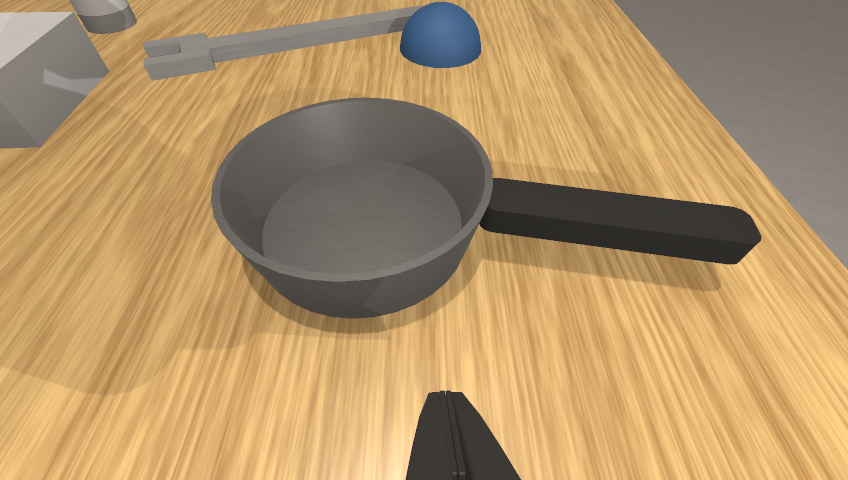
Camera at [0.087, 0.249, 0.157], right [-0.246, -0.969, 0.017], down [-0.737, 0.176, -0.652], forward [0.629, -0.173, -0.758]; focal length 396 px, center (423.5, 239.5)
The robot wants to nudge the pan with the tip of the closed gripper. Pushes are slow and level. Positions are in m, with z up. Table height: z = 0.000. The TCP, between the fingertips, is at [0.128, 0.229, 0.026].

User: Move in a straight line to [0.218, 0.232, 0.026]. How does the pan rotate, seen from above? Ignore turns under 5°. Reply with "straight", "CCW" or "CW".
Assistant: straight

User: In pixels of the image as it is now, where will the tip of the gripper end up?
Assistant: [385, 209]
